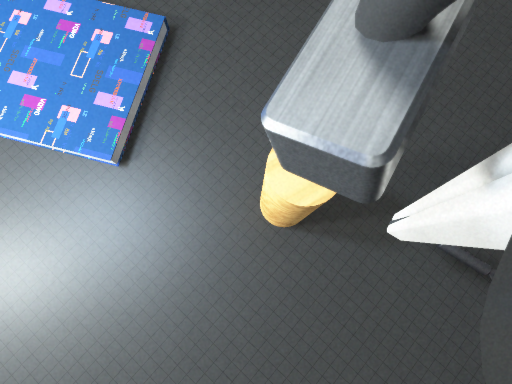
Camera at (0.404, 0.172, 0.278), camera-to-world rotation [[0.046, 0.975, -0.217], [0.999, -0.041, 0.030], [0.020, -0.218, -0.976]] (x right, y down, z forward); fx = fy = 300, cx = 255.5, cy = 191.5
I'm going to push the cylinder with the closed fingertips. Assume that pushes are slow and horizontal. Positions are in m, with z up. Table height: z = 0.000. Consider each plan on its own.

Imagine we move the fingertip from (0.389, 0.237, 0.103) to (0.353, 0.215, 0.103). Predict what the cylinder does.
It starts to tip over.

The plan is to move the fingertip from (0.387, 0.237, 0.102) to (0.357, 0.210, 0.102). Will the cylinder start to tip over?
Yes
